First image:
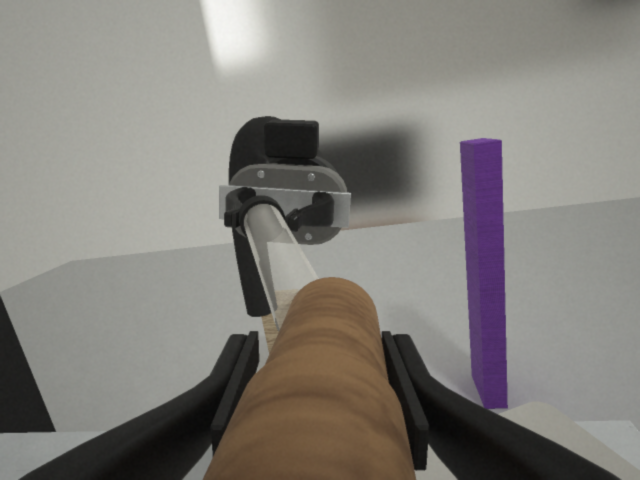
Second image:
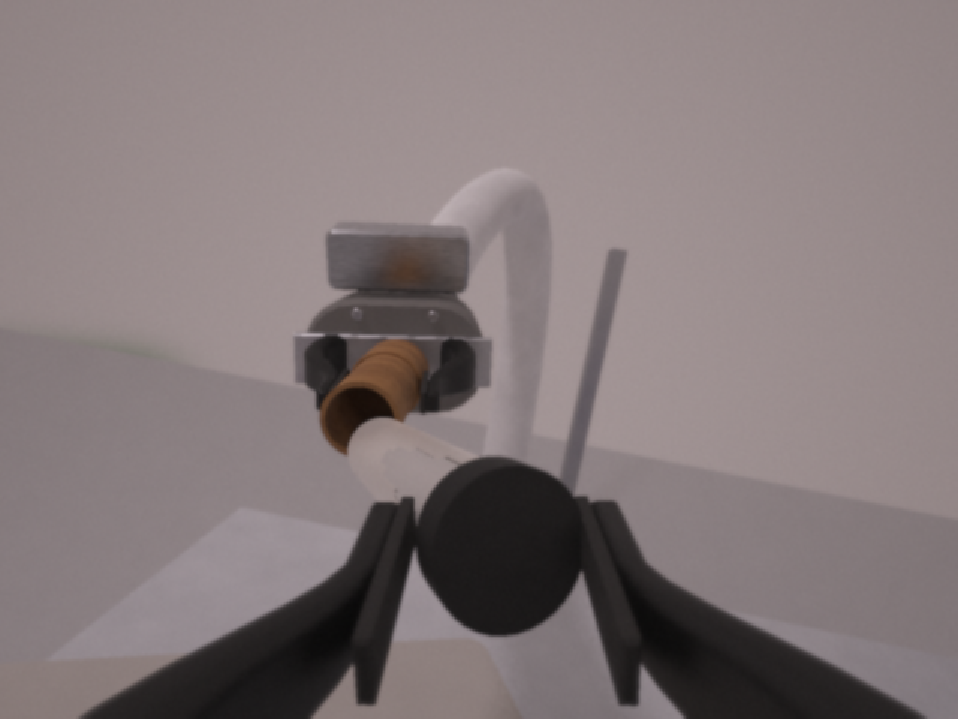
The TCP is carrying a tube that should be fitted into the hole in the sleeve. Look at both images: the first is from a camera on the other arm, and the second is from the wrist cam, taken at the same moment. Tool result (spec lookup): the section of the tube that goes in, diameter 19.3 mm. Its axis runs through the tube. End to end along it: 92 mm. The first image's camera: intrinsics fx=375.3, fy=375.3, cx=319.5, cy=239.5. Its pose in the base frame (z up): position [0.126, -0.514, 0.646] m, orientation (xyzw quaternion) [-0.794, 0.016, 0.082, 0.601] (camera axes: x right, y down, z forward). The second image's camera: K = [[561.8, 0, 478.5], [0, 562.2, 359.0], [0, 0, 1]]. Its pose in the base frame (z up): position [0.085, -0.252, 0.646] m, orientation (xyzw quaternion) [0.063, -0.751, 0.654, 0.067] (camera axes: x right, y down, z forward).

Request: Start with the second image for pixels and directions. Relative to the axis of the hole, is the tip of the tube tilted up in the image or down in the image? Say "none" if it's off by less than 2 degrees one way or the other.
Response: Down

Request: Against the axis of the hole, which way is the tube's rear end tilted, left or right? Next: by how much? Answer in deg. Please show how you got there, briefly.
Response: Tip at [381, 450]
50 mm back along its center line: [428, 486]
If it were straight, that would be at [333, 541]
The difference has a component of 92.0 px right
At about 4.89 px/mm, that's 92.0 / 4.89 = 18.8 mm
Its rear end leans asin(18.8 / 50) = 22° that way, so its tip points left
Final answer: Right, 22 degrees

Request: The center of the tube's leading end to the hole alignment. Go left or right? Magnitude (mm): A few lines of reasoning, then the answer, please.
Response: Tip at [381, 450], hole at [359, 420]
Gap along the axis ≈ 11.6 mm
Pushed straight in, it lands at [388, 437]
Its miss has a component of 28.0 px right
Scale that way ≈ 3.23 px/mm
Offset = 28.0 / 3.23 = 8.7 mm
Final answer: Left, 8.7 mm

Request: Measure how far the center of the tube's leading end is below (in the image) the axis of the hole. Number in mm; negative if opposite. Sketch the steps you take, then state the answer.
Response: Tip at [381, 450], hole at [359, 420]
Gap along the axis ≈ 11.6 mm
Pushed straight in, it lands at [388, 437]
Its miss has a component of 16.0 px down in the image
Scale that way ≈ 3.1 px/mm
Offset = 16.0 / 3.1 = 5.2 mm
Final answer: +5.2
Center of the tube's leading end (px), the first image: [306, 317]
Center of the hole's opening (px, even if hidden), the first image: [332, 319]
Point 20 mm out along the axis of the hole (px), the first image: [335, 294]
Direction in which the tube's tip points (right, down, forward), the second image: [-0.36, 0.00, 0.93]
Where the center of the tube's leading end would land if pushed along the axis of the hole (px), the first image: [301, 334]

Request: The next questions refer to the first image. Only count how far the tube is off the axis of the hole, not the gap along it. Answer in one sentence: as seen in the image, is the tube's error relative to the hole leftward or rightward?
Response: Its error is leftward.

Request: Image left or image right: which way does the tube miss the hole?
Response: Image left

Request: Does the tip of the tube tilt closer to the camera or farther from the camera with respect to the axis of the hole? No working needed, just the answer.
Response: Farther

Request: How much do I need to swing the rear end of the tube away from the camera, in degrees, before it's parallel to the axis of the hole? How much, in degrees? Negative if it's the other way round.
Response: +8
